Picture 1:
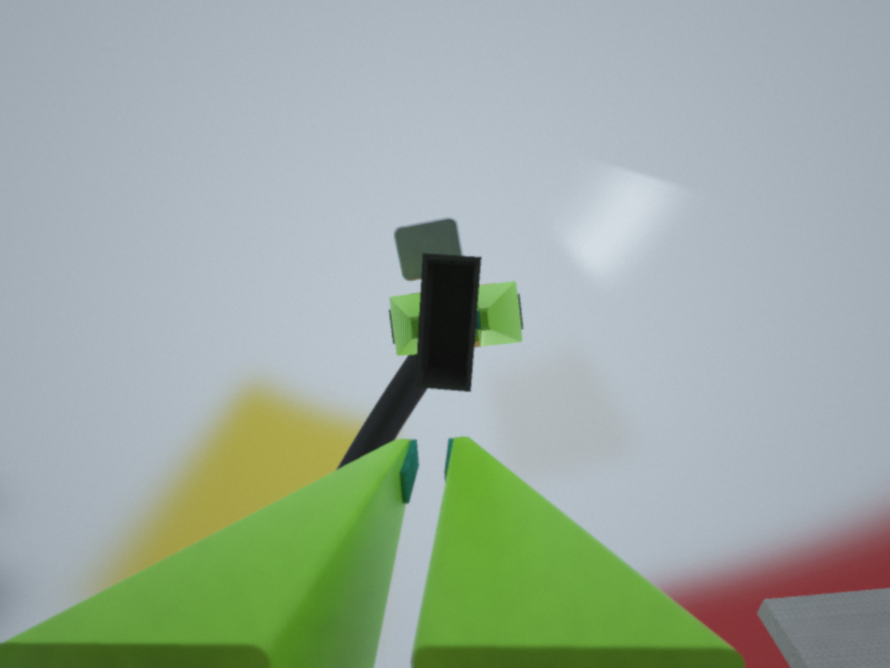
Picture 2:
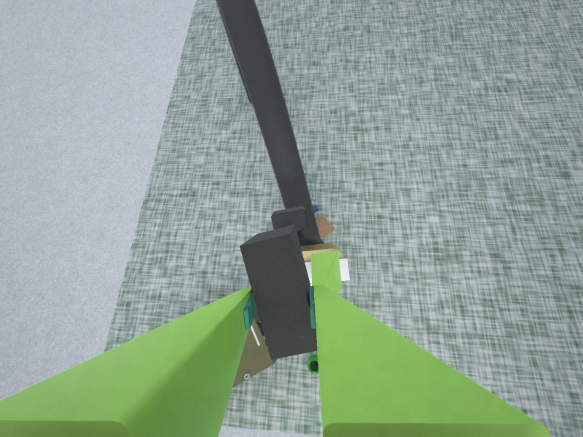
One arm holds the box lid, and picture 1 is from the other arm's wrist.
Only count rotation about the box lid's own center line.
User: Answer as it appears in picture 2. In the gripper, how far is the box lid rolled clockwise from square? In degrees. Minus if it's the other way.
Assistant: -11
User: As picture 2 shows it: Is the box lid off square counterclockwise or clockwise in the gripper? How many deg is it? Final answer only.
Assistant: 11° counterclockwise
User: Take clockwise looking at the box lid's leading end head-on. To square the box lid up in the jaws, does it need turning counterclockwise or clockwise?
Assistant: Counterclockwise
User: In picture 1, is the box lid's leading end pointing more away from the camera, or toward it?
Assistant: Toward
